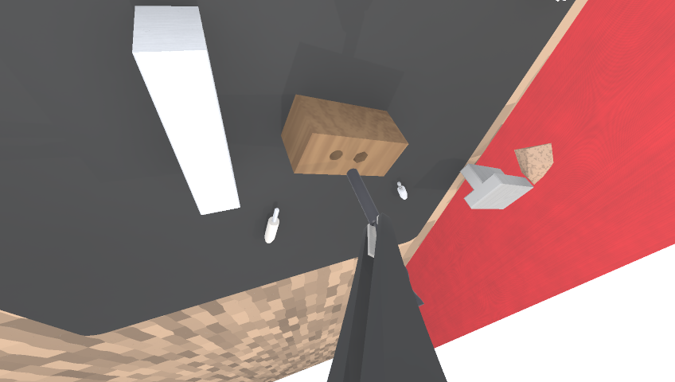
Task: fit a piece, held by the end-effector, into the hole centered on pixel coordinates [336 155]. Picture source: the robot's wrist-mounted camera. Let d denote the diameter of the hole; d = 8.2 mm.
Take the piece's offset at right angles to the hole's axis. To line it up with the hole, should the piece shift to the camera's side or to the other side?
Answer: the camera's side
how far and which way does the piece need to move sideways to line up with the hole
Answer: 4.2 mm left
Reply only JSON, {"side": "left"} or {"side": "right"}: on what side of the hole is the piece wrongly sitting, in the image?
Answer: {"side": "right"}
